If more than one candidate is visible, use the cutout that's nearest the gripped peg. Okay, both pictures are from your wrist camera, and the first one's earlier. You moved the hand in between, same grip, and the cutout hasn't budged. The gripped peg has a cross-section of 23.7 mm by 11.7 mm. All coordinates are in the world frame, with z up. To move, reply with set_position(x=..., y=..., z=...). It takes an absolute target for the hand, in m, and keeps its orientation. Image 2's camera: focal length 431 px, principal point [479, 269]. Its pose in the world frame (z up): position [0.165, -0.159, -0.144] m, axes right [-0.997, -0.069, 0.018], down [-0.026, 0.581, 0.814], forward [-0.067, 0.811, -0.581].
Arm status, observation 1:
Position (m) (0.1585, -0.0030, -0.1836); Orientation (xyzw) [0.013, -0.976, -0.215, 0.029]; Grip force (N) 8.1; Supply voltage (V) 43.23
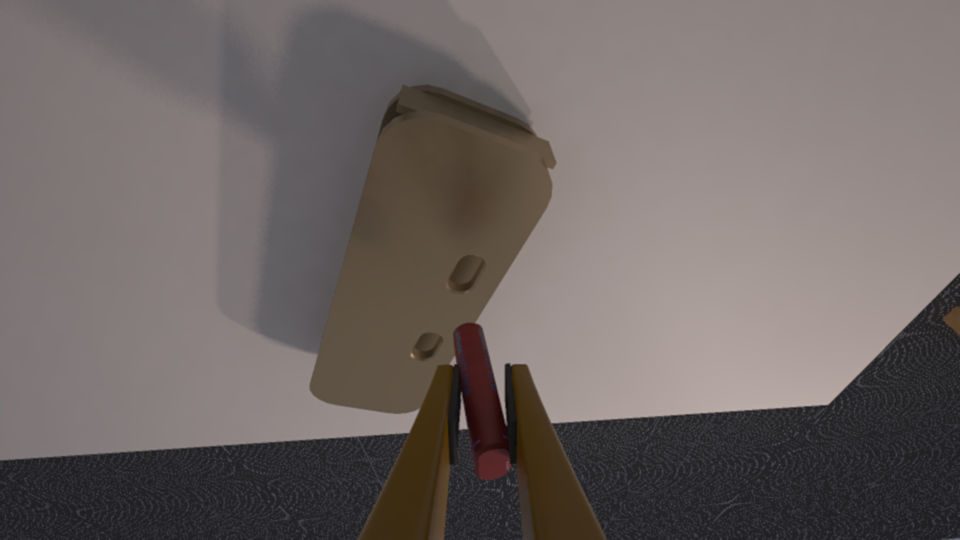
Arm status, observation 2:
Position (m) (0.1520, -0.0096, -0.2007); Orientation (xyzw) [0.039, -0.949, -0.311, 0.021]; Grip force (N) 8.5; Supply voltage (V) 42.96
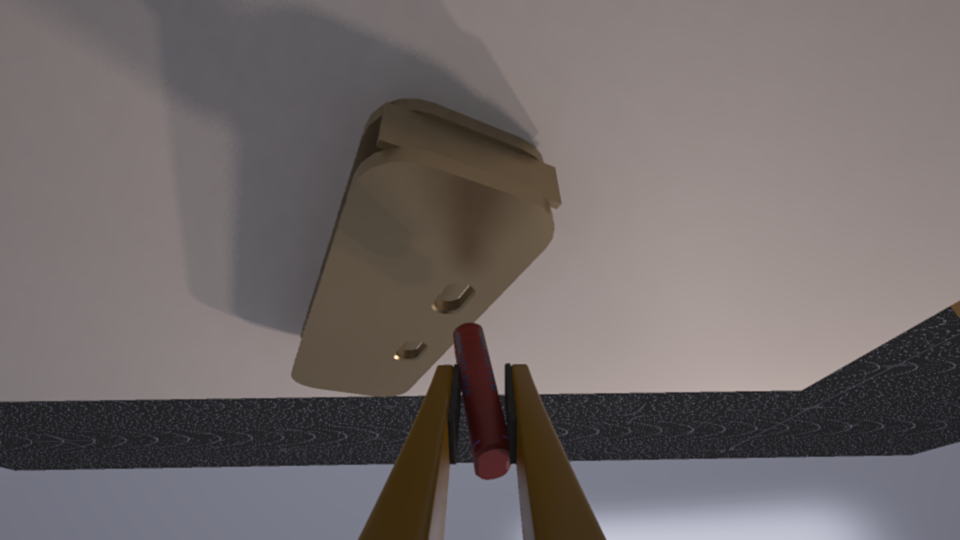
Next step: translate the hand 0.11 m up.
set_position(x=0.1520, y=-0.0096, z=-0.0907)

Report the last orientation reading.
[0.039, -0.949, -0.311, 0.021]

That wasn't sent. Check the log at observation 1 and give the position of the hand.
(0.1585, -0.0030, -0.1836)
